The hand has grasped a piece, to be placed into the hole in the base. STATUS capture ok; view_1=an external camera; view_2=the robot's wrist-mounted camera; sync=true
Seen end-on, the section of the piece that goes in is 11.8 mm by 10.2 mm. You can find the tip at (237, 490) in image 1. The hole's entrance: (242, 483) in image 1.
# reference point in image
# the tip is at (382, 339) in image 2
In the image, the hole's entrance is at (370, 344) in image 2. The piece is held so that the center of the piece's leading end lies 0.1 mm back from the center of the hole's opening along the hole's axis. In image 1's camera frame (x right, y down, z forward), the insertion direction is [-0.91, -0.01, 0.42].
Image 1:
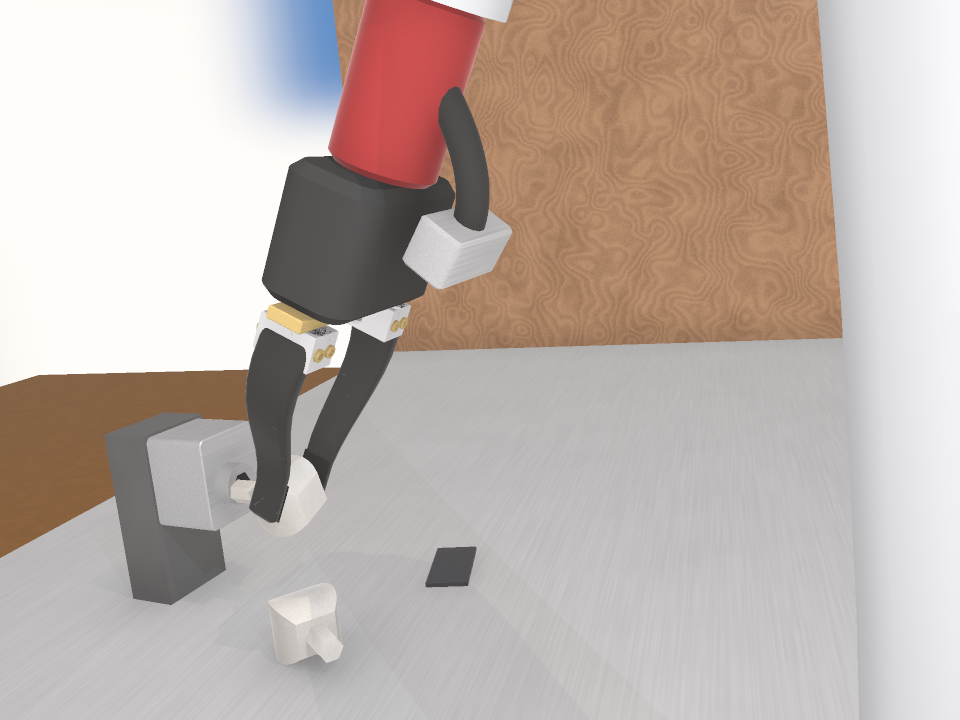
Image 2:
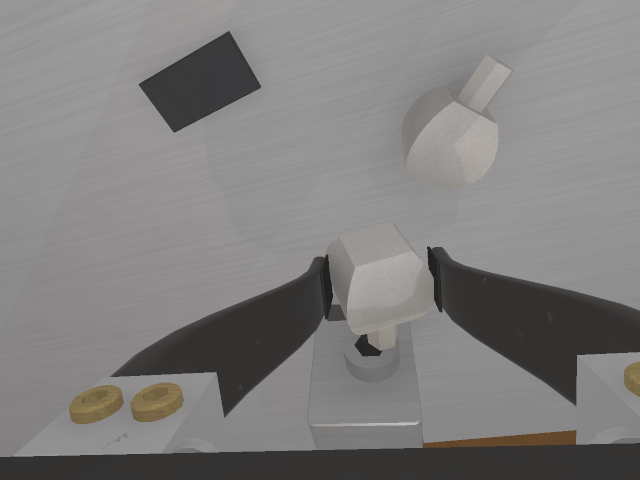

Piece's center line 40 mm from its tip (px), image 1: (300, 496)

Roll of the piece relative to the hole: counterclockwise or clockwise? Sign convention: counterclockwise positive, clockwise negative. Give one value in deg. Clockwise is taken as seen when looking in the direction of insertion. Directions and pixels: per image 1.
+18

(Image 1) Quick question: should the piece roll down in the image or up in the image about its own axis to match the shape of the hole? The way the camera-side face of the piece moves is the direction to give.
Up
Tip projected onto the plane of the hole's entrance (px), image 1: (236, 490)

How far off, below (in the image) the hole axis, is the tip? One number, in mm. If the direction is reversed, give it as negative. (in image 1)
+3.9

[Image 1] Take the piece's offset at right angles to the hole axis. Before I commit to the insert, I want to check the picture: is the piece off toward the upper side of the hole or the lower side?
It's off toward the lower side in the picture.
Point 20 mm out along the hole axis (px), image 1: (273, 486)
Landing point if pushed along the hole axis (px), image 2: (382, 339)

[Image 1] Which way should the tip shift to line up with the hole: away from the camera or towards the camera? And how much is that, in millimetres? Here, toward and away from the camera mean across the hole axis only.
Away, 3.5 mm

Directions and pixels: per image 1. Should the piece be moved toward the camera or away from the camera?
away from the camera
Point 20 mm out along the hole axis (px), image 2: (366, 308)
